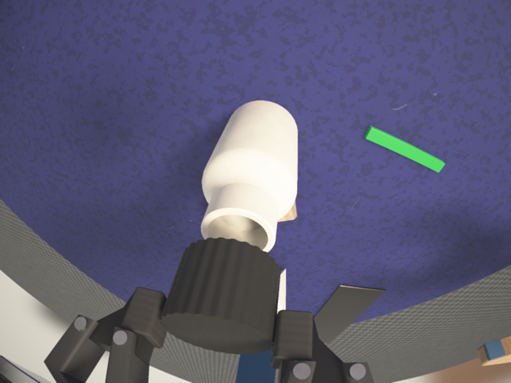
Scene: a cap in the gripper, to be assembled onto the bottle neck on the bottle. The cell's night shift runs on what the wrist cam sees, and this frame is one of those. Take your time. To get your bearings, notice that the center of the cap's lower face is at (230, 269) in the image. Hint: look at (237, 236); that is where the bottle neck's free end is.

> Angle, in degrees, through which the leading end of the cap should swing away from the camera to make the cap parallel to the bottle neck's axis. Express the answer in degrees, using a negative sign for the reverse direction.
1
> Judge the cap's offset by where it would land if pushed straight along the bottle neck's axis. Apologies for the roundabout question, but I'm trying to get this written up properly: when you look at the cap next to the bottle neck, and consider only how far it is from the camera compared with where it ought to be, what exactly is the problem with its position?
It's too far from the camera
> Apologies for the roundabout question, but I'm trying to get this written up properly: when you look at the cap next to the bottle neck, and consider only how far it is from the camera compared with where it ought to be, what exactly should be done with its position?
Move it closer to the camera
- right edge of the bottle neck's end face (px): (272, 244)
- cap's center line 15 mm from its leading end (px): (222, 306)
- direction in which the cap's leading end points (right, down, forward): [0.12, -0.64, 0.76]
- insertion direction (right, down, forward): [0.13, -0.63, 0.76]
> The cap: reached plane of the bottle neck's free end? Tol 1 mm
no
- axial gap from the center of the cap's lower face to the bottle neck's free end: 13.4 mm
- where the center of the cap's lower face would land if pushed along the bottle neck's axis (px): (237, 241)
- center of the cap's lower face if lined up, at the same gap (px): (230, 265)
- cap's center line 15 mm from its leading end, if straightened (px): (222, 306)
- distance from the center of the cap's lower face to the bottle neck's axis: 2.6 mm
